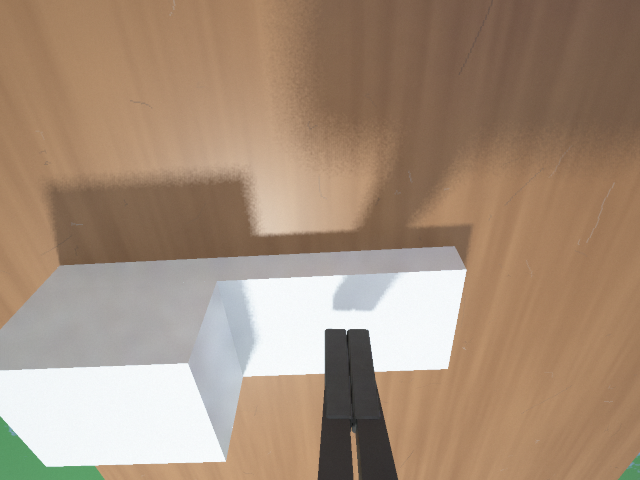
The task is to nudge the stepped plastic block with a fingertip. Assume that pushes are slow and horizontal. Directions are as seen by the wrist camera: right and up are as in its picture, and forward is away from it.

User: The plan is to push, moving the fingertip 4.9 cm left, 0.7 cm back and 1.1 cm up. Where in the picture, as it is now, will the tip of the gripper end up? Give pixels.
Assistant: (190, 308)

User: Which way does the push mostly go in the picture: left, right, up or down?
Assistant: left

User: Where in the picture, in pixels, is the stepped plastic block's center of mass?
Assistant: (198, 346)

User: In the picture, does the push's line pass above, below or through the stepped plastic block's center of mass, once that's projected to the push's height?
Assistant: Above it

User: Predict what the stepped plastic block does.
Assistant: It slides, and turns counterclockwise by about 10° (seen from above).

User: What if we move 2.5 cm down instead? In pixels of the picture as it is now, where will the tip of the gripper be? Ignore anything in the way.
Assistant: (346, 411)

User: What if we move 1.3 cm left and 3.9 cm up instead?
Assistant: (307, 218)
